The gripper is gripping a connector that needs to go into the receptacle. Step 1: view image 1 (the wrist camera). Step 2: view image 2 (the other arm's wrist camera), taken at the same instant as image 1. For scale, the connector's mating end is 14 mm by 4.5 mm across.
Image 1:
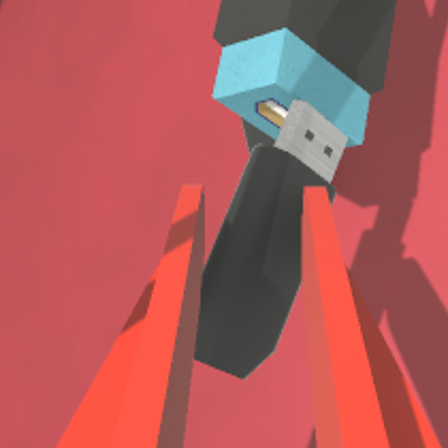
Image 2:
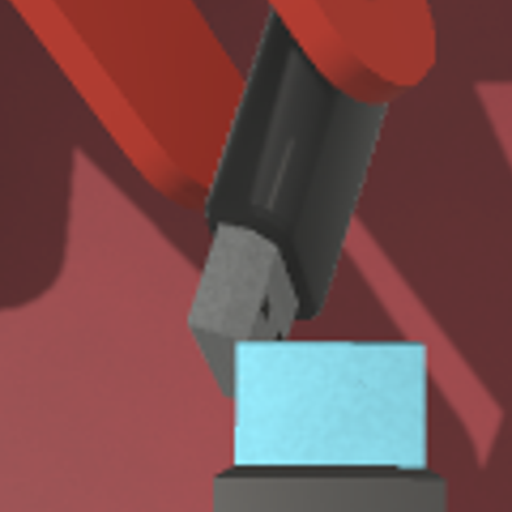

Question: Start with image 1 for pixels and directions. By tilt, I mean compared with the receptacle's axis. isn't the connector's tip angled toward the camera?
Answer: yes

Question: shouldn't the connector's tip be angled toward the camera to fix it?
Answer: no

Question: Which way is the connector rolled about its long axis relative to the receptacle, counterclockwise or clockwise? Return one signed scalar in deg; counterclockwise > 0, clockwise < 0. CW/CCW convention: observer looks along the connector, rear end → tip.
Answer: -9

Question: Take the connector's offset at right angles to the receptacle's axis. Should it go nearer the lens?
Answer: No

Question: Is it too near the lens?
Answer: Yes

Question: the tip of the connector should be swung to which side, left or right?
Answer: left

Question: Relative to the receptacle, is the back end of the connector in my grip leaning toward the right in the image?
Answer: No

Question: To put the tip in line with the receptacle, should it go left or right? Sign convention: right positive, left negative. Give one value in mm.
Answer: -5

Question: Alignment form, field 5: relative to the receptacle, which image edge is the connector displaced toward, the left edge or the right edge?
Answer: Right edge

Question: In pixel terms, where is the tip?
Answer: (317, 117)

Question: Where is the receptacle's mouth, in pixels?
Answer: (288, 122)

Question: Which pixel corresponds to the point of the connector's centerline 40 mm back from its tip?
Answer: (225, 347)

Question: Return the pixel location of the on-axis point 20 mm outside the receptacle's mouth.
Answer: (267, 230)

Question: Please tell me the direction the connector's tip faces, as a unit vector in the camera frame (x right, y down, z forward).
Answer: [0.37, -0.91, 0.17]

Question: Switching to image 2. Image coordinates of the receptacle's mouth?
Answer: (330, 396)

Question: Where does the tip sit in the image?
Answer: (230, 368)

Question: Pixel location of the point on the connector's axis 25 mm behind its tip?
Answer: (319, 96)

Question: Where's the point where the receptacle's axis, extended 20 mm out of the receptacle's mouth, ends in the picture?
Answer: (333, 168)

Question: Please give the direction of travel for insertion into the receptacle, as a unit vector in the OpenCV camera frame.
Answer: [-0.01, 0.98, -0.20]

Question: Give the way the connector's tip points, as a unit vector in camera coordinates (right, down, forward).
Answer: [-0.28, 0.94, -0.20]

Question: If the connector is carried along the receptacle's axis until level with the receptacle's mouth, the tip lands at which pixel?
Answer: (230, 386)

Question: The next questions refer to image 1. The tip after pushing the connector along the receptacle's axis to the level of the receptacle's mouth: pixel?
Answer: (318, 108)

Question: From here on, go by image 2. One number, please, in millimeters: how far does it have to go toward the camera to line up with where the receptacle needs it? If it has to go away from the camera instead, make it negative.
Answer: -2 mm
